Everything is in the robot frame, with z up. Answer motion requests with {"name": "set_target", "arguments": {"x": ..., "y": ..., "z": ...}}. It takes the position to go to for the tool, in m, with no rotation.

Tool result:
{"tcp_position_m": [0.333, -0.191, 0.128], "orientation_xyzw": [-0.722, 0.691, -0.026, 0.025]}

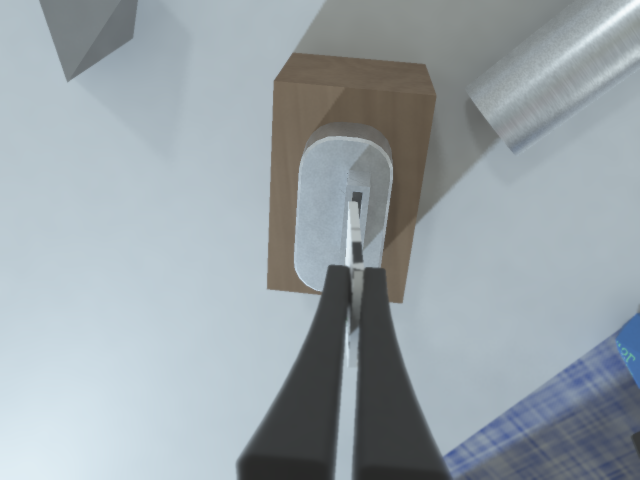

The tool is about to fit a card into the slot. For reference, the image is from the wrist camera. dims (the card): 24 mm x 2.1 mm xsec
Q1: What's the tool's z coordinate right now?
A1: 0.128 m
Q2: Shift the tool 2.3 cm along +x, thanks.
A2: {"name": "set_target", "arguments": {"x": 0.356, "y": -0.191, "z": 0.128}}
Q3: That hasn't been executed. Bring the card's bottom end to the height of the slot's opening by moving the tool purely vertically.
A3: {"name": "set_target", "arguments": {"x": 0.333, "y": -0.191, "z": 0.099}}
